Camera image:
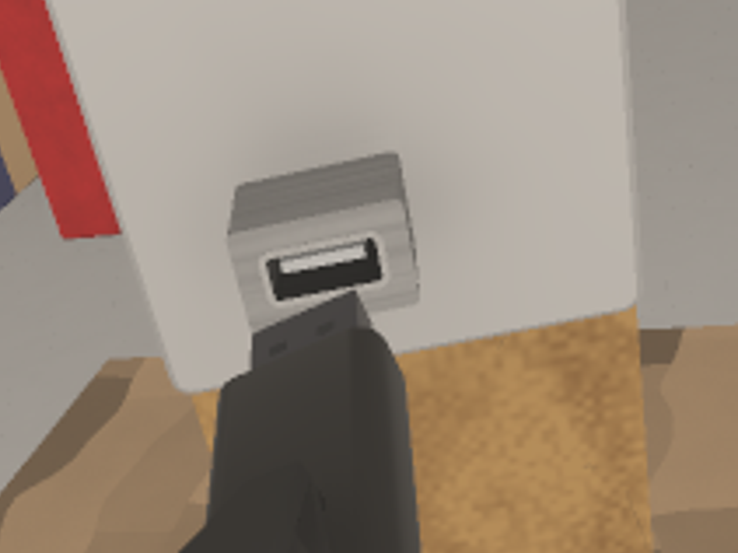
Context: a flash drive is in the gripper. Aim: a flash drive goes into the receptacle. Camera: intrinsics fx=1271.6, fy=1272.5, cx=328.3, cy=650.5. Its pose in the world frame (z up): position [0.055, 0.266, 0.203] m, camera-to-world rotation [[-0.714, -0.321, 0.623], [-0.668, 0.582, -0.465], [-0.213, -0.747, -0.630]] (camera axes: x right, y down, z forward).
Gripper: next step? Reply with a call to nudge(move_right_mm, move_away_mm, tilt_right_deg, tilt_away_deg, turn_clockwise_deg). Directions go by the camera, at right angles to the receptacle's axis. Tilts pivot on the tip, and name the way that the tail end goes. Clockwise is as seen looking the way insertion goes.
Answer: nudge(1.1, -0.2, -1, -3, 13)

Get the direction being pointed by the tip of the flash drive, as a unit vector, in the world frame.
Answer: [0.68, -0.73, 0.06]

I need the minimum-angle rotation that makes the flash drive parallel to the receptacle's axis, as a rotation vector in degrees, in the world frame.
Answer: [3, 2, 0]

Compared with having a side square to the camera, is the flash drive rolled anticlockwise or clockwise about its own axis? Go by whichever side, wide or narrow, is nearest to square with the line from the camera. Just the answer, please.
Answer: anticlockwise

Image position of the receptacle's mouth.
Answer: (324, 270)

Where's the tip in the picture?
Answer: (311, 327)

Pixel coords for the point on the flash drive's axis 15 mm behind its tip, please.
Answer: (311, 407)

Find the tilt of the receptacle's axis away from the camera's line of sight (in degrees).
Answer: 23.6

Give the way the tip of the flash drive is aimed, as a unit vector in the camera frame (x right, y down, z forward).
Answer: [-0.01, -0.69, 0.72]

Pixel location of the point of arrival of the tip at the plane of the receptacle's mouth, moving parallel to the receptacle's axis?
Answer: (314, 271)

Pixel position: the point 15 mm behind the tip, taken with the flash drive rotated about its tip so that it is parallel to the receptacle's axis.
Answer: (308, 399)

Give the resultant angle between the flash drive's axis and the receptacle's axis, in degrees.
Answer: 3.6
